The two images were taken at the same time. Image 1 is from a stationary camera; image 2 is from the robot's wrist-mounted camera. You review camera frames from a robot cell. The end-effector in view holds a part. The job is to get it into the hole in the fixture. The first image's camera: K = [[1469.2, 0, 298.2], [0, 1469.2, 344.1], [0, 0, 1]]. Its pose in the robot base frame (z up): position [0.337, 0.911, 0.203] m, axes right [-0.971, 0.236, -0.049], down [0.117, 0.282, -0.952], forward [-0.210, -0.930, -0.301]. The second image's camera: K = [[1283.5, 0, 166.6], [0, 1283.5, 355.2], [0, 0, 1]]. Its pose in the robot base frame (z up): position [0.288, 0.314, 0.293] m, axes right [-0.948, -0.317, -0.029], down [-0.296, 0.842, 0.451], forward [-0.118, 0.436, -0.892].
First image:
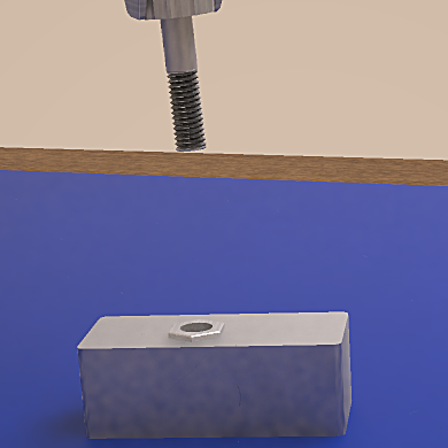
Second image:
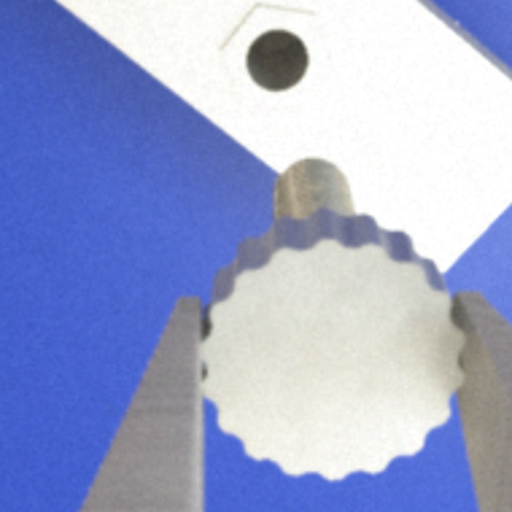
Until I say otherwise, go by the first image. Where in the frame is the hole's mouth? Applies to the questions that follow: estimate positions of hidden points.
[196, 327]

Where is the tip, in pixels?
[191, 148]

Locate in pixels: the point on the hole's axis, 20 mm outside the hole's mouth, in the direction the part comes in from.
[192, 277]

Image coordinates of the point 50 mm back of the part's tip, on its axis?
[175, 12]

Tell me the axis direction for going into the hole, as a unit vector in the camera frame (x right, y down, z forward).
[0.05, 0.95, 0.30]

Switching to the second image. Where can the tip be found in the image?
[312, 192]

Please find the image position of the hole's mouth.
[277, 60]

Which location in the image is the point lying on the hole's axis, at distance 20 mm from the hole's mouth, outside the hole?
[282, 87]

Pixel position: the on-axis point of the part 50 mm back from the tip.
[327, 328]

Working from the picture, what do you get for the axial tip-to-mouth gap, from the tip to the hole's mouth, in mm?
69.9 mm

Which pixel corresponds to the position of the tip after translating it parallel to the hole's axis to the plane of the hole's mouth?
[287, 73]

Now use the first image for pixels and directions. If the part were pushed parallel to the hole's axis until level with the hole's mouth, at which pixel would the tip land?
[204, 327]

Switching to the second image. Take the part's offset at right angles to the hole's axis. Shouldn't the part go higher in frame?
Yes

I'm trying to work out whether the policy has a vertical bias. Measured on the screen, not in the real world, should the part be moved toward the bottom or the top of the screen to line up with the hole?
Top

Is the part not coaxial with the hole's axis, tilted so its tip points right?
yes

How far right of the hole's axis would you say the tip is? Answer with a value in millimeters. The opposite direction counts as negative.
+2.0

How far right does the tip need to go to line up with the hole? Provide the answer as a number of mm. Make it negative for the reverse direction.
-2.0
